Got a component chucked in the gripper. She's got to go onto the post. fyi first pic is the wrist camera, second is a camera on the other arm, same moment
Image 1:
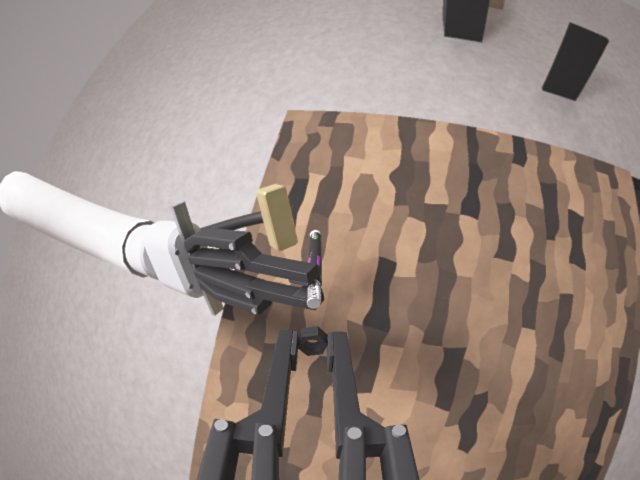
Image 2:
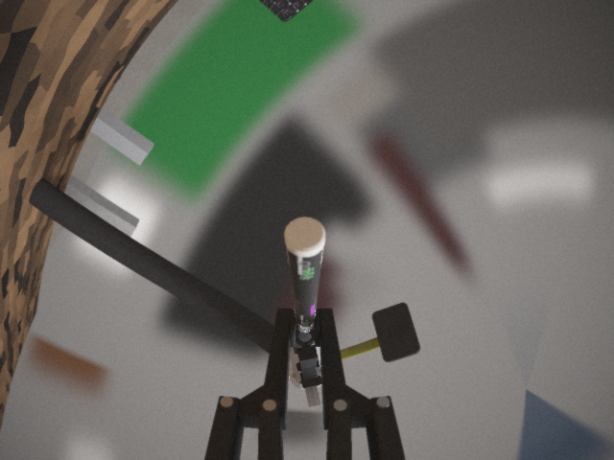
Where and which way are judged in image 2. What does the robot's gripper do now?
It's lined up and straight, so slide it straight on.
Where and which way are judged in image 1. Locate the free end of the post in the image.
[313, 303]
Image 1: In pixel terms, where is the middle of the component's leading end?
[312, 336]
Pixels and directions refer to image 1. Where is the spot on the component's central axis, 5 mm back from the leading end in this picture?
[312, 343]
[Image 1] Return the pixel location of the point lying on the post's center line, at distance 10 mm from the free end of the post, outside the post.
[313, 314]
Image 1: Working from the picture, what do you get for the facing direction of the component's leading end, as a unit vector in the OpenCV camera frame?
[0.01, -0.40, 0.92]
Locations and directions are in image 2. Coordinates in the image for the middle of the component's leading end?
[304, 335]
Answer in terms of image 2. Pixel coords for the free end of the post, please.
[304, 326]
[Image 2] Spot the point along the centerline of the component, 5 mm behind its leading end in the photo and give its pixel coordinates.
[304, 336]
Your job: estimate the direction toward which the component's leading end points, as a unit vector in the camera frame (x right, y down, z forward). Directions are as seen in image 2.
[0.00, -0.55, -0.84]
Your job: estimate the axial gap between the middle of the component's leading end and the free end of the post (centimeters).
2.7 cm
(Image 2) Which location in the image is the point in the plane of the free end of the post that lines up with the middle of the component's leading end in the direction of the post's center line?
[304, 326]
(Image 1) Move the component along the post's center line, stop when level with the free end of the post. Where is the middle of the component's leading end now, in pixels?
[313, 303]
